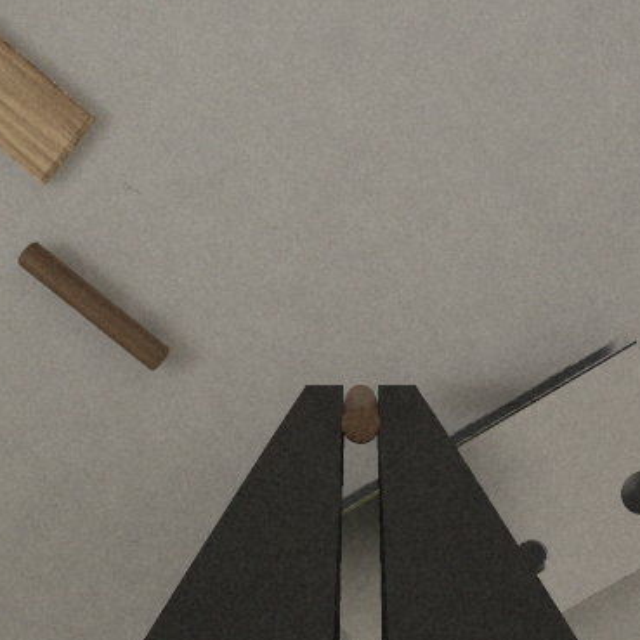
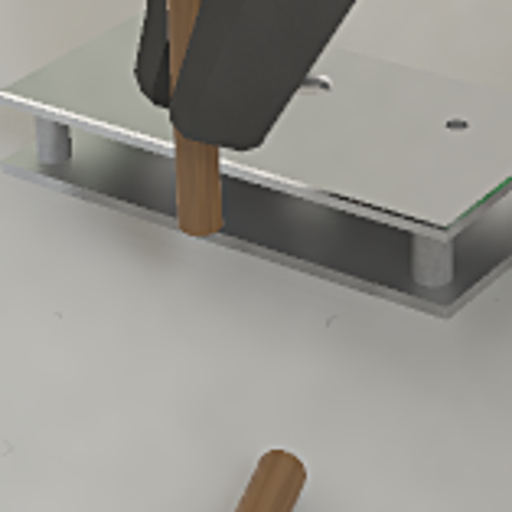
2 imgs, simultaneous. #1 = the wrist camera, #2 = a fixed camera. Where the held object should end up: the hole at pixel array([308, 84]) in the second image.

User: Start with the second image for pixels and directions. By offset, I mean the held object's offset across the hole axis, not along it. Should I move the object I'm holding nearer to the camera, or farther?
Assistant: I should move it farther.

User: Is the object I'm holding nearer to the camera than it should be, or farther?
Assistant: It's nearer than it should be.

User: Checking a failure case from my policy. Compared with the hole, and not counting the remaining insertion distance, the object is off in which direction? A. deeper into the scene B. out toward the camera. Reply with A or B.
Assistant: B

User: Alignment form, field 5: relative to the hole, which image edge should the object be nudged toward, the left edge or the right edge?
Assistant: Right edge
